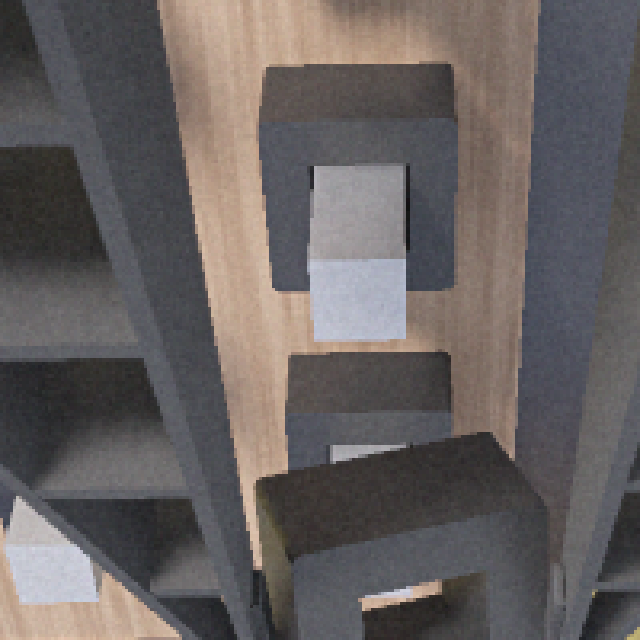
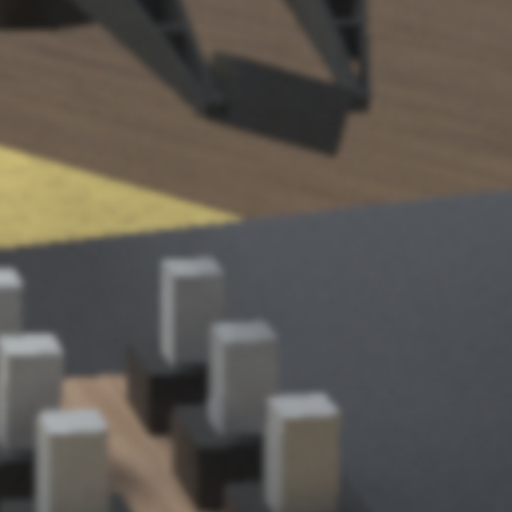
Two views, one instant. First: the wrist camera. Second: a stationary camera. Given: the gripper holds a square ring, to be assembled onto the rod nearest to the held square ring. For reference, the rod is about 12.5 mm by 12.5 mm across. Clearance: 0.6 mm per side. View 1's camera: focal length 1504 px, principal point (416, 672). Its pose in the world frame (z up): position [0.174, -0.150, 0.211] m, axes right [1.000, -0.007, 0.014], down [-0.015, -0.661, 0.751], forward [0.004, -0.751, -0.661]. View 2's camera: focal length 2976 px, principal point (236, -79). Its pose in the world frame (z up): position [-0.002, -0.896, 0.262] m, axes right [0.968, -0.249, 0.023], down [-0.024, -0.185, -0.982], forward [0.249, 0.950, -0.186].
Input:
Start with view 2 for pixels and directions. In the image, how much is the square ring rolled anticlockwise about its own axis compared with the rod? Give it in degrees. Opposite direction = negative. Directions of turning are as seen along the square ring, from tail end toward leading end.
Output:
0
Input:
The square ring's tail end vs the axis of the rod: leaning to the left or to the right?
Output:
right
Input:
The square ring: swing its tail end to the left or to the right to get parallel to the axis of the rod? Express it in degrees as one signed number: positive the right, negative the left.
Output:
-15
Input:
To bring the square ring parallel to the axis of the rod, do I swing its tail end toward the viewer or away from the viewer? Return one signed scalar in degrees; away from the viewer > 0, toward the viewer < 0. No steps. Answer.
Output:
-15
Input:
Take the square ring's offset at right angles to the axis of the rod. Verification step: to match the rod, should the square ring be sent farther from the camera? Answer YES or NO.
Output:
YES
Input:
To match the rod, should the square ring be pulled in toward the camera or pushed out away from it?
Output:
Pushed out
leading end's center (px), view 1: (381, 556)
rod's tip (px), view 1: (359, 301)
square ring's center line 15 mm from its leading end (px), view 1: (424, 632)
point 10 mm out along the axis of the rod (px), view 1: (358, 347)
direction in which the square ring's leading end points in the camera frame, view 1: [-0.32, -0.59, 0.74]
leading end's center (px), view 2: (264, 137)
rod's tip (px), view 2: (244, 331)
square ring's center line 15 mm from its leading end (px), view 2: (282, 73)
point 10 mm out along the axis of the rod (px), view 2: (245, 289)
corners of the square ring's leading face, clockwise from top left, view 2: (192, 116), (301, 148), (337, 159), (225, 126)
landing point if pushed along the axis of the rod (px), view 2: (259, 333)
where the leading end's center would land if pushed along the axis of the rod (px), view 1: (381, 313)
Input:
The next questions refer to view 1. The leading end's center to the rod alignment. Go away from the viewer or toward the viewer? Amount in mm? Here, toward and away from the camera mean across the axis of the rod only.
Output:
toward, 1.9 mm
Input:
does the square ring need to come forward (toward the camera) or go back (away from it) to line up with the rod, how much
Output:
forward, 1.9 mm
